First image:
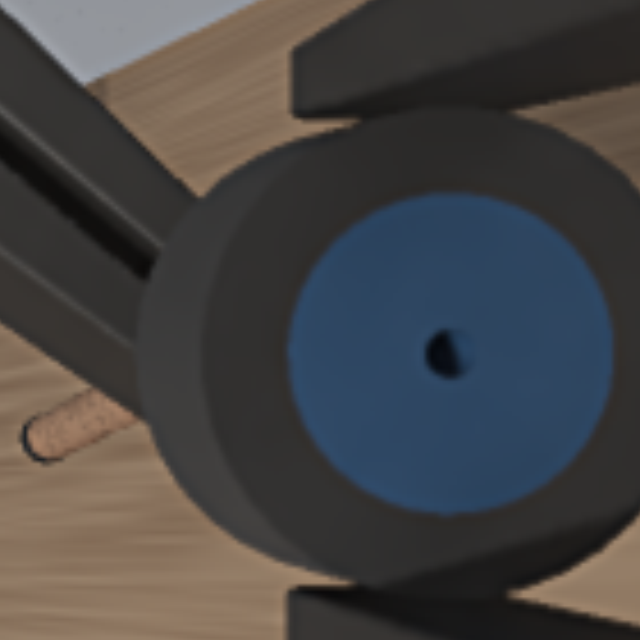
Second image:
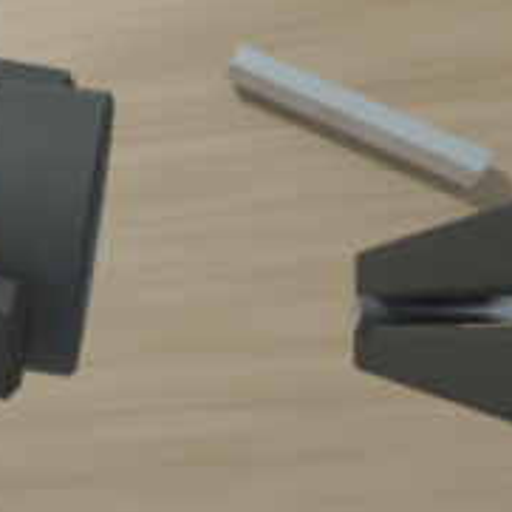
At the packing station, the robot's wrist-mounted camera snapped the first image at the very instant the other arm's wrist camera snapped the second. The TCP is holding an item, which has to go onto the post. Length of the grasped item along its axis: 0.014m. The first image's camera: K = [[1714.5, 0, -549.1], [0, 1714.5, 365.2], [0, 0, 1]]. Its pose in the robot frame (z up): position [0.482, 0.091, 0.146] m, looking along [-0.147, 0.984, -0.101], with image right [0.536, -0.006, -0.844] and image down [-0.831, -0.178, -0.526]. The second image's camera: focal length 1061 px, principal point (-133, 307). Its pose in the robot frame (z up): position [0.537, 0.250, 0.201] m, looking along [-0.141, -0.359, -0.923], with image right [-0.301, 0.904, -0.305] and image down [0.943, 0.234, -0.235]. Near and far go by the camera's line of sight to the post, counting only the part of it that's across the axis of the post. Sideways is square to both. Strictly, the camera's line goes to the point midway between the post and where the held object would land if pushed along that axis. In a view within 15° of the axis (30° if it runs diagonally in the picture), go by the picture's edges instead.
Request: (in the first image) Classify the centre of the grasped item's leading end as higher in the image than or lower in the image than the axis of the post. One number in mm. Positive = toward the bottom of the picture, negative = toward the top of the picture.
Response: +5.3

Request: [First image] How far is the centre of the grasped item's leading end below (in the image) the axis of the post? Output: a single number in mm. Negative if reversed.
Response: +5.3

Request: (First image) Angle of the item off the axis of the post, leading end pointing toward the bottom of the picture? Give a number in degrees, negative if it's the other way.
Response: -11.0

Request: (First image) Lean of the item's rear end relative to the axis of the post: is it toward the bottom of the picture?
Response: yes

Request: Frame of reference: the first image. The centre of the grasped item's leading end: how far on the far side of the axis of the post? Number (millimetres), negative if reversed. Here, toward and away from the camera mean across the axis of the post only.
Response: -8.3

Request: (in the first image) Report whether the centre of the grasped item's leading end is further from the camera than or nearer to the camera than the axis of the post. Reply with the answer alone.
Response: nearer

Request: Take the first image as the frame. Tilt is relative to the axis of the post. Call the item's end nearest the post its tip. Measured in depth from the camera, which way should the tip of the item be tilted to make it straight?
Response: Toward the camera

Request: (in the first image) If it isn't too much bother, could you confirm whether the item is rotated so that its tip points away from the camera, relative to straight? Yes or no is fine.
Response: Yes

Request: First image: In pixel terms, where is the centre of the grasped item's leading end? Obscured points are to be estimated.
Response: (356, 353)

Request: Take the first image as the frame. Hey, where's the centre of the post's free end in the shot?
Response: (249, 335)

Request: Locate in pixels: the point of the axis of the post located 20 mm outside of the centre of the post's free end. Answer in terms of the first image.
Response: (348, 285)

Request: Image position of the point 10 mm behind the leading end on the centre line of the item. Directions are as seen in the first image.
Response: (423, 353)

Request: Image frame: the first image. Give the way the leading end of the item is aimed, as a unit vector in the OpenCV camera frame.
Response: [0.03, -0.01, 1.00]

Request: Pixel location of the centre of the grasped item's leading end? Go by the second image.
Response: (95, 236)

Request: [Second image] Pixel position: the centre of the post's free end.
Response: (354, 311)

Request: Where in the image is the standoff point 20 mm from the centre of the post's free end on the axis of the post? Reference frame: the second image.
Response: (186, 313)

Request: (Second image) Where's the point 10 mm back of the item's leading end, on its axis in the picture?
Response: (15, 226)

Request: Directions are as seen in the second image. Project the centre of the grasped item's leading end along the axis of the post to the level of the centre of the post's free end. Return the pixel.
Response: (347, 232)

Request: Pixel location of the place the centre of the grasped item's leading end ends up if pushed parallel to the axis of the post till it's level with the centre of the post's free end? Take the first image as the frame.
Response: (201, 419)

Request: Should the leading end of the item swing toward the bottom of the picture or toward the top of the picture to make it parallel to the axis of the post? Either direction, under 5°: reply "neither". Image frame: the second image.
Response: up

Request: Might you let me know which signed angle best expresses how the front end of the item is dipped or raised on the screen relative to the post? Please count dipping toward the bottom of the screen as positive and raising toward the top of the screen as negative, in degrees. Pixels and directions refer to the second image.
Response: +8.5°
